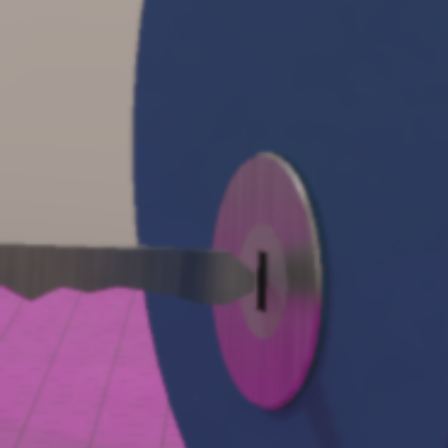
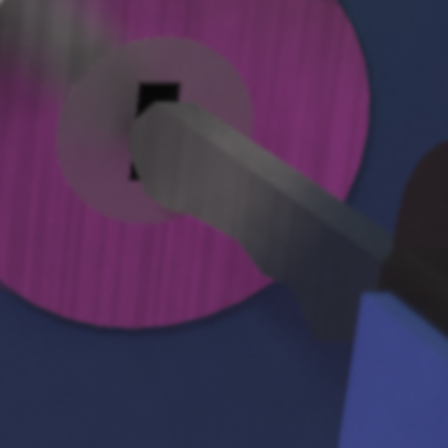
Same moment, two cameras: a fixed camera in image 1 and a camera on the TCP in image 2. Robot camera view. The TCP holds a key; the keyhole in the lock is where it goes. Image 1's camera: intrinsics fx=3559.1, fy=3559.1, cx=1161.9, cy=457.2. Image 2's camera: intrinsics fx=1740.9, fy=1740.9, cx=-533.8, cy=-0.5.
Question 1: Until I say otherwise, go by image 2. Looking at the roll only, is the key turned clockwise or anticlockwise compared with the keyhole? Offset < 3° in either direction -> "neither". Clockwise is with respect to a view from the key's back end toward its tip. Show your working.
Across its tip, its midline runs from (148, 152) to (151, 123)
Matched to the keyhole, that would run from (148, 152) to (150, 123)
So it's rolled about 1° clockwise
So: neither
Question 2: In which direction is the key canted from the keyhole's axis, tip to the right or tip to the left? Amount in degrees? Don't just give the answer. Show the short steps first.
Tip at (149, 137)
20 mm back along its center line: (306, 256)
If it were straight, that would be at (303, 270)
The difference has a component of 1.4 px to the right
At about 19.59 px/mm, that's 1.4 / 19.59 = 0.1 mm
Its back end leans asin(0.1 / 20) = 0° that way
So: 0°
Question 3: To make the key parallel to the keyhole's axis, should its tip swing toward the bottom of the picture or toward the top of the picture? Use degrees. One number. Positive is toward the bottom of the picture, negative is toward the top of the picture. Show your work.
Tip at (149, 137)
20 mm back along its center line: (306, 256)
If it were straight, that would be at (303, 270)
The difference has a component of 13.6 px toward the top of the picture
At about 18.42 px/mm, that's 13.6 / 18.42 = 0.7 mm
Its back end leans asin(0.7 / 20) = 2° that way, so its tip points toward the bottom of the picture
So: -2
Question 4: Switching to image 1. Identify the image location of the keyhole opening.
(262, 281)
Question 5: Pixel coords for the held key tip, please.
(250, 281)
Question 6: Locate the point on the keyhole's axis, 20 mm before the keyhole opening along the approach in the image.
(80, 282)
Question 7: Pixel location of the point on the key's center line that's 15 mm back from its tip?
(115, 276)
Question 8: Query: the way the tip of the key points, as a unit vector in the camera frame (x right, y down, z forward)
[0.78, 0.00, 0.62]
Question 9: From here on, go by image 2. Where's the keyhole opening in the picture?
(154, 131)
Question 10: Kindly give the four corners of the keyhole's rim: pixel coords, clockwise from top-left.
(138, 82), (180, 81), (170, 180), (128, 180)
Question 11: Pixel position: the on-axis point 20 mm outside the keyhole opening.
(308, 261)
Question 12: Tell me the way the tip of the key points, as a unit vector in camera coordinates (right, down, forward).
[-0.02, -0.22, 0.97]
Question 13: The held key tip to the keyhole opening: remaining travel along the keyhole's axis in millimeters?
1.0 mm
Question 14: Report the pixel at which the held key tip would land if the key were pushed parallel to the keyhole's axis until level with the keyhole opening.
(143, 132)
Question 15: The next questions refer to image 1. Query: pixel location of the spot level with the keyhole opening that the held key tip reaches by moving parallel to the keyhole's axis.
(259, 281)
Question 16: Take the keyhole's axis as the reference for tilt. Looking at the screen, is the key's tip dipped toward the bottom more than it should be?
Yes
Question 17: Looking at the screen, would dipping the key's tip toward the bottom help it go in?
No
